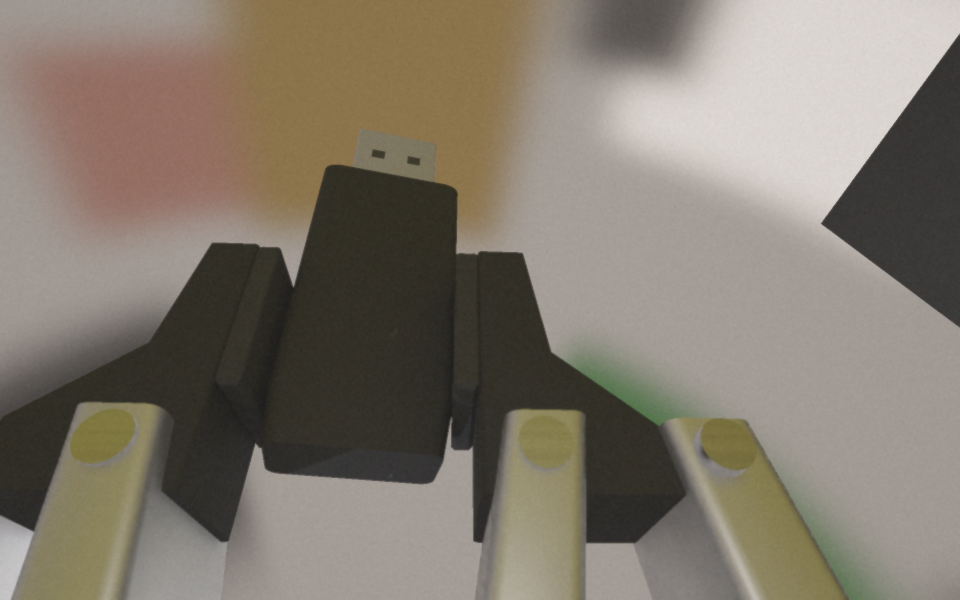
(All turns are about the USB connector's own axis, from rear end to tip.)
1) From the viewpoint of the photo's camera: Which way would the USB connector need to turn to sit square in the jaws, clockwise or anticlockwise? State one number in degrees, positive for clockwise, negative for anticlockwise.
-10.5
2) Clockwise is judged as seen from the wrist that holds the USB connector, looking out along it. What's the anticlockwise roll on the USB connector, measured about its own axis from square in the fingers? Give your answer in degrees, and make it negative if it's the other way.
-10.5
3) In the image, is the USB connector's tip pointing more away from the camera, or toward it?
Away
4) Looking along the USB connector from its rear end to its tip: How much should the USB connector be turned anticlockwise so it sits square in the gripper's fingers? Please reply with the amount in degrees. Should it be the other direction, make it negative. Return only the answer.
10.5
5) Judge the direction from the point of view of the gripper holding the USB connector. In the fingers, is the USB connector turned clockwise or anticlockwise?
Clockwise
